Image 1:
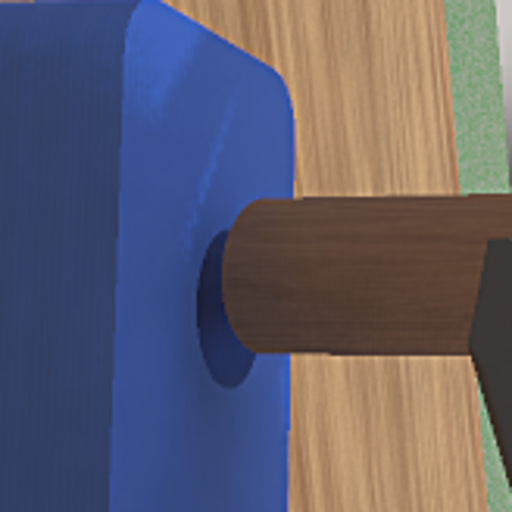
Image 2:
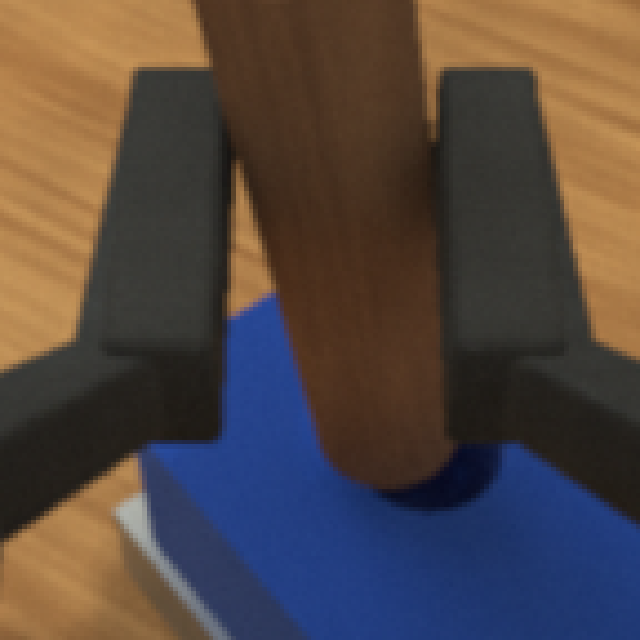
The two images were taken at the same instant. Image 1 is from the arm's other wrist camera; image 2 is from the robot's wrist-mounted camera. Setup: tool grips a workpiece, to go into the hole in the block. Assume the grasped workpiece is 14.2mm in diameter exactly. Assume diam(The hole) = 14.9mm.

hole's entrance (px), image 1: (231, 308)
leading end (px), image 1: (266, 276)
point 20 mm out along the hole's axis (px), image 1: (444, 303)
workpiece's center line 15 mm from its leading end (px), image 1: (420, 275)
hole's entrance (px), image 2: (428, 447)
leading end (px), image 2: (388, 421)
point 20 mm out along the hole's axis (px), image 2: (438, 328)
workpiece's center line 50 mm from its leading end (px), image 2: (328, 117)
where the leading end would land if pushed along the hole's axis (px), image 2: (387, 445)
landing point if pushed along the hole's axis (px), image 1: (217, 277)
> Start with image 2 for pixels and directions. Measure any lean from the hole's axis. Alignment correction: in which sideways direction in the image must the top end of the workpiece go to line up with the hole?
Right
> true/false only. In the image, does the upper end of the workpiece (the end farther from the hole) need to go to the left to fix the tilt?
false
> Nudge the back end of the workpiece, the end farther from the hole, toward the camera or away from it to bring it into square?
Away from it
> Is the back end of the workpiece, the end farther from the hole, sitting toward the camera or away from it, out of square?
Toward the camera
